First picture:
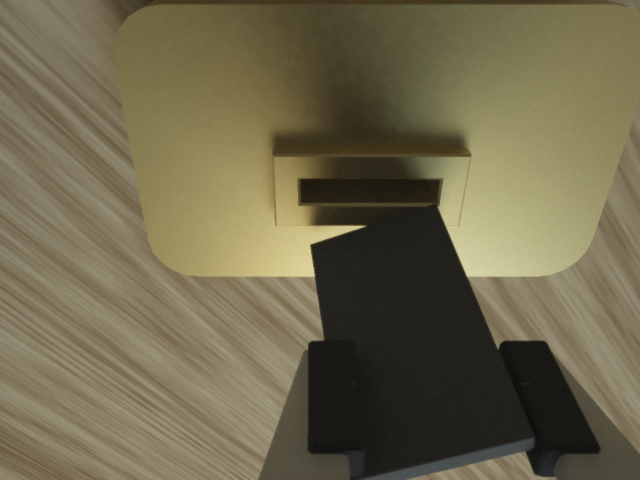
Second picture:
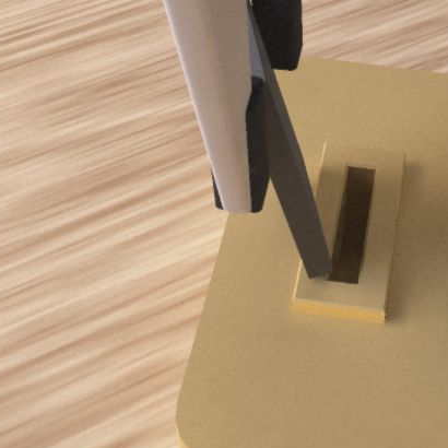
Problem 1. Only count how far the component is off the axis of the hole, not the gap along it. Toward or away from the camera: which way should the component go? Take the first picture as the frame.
Toward the camera
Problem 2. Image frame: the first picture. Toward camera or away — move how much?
9 mm toward the camera.
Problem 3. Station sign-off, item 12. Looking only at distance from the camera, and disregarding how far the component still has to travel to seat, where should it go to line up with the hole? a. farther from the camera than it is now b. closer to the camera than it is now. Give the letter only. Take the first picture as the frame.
b
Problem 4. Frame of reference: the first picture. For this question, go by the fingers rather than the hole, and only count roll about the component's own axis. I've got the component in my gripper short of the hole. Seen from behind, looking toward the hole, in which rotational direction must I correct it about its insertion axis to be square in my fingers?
Clockwise
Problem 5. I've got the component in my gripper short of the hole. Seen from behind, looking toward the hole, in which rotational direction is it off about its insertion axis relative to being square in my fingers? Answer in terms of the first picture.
Counter-clockwise
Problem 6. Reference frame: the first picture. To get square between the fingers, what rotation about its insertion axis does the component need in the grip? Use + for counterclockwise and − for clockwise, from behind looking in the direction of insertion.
-19°
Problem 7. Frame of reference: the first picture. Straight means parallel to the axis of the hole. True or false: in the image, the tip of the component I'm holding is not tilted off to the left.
False
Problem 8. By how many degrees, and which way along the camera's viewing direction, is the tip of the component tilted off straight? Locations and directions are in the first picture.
14° toward the camera
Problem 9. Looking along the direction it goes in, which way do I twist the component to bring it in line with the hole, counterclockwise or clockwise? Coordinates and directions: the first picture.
Twist it 20° clockwise.
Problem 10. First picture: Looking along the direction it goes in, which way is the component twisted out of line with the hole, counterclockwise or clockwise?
It's twisted 20° counterclockwise out of line.
